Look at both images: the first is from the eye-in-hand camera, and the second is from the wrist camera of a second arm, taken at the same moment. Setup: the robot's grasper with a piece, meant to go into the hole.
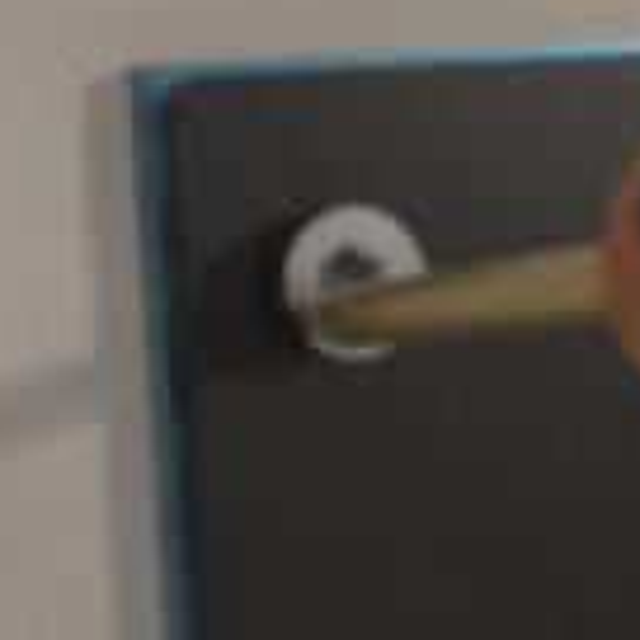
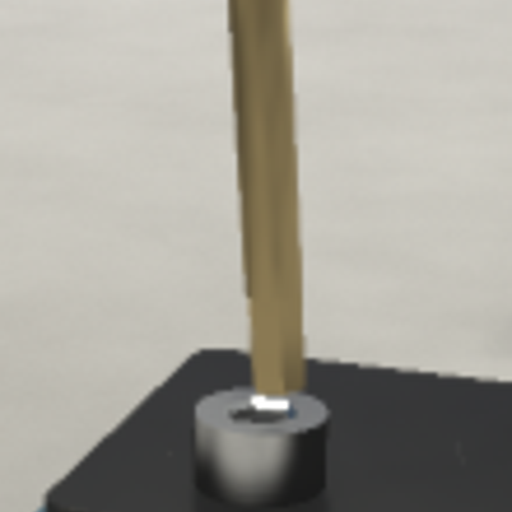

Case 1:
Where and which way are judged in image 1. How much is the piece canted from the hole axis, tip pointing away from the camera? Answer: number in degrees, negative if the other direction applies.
+4
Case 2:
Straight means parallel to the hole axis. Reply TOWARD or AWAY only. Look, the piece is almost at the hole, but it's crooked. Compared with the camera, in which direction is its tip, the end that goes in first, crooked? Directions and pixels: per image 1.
AWAY
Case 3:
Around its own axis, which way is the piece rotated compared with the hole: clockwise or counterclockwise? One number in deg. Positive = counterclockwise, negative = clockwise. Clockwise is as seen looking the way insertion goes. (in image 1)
-4
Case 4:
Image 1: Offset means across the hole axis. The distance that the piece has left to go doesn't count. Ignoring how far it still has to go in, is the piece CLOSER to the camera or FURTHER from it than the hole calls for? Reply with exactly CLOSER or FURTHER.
CLOSER
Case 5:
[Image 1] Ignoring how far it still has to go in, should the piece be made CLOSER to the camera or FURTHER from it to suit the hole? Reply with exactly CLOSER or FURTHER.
FURTHER
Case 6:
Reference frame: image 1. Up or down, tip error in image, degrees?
Down 3°
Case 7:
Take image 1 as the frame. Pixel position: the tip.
[340, 317]
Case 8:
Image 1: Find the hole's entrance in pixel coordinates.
[355, 283]
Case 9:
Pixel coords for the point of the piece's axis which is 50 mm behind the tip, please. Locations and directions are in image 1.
[578, 286]
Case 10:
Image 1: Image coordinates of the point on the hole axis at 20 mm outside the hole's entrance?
[452, 284]
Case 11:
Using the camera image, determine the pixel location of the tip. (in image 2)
[278, 387]
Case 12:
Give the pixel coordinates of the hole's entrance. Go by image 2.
[261, 410]
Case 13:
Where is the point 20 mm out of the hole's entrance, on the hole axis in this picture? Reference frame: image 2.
[266, 218]
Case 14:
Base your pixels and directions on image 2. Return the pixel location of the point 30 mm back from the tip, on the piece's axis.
[263, 87]
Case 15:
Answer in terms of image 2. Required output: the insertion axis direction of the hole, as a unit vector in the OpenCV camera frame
[0.03, 0.92, 0.40]
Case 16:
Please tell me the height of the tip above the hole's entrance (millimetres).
4.0 mm
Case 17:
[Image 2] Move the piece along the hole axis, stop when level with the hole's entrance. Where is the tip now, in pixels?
[277, 425]
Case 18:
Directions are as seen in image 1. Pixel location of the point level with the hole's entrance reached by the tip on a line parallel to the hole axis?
[322, 317]
